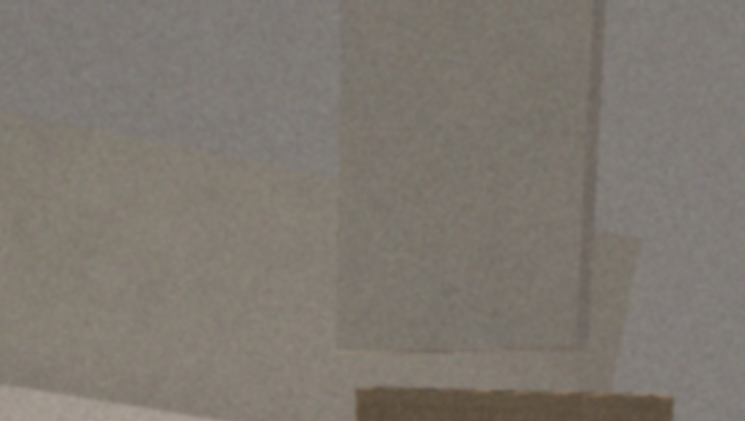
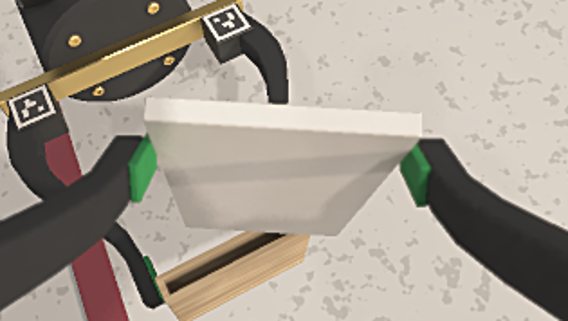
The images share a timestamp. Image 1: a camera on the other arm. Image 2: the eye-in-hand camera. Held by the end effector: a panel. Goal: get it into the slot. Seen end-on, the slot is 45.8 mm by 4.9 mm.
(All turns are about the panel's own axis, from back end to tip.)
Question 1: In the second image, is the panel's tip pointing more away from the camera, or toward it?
Away
